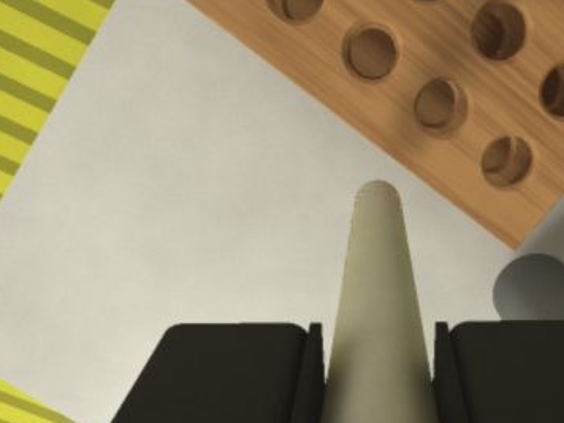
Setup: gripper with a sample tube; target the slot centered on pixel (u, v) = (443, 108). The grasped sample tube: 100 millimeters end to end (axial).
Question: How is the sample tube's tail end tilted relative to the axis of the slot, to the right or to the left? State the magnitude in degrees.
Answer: 0°
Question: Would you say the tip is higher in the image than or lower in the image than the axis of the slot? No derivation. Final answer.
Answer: lower
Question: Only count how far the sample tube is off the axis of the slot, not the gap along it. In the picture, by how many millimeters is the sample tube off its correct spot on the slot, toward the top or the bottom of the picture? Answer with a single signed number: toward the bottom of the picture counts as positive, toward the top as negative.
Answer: +19.1 mm
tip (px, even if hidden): x=377, y=202
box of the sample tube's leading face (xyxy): [356, 181, 398, 222]
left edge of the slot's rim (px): x=417, y=108
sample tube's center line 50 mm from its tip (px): x=378, y=278
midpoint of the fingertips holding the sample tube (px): x=379, y=407
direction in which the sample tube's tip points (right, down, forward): [-0.01, -0.36, 0.93]
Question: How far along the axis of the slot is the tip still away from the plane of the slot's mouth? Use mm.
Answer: Unclear when looking along the axis: about 0 to 14 mm. A side view would help.
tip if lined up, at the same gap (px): x=449, y=113
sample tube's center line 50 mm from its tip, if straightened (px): x=378, y=278
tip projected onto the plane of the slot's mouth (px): x=377, y=191
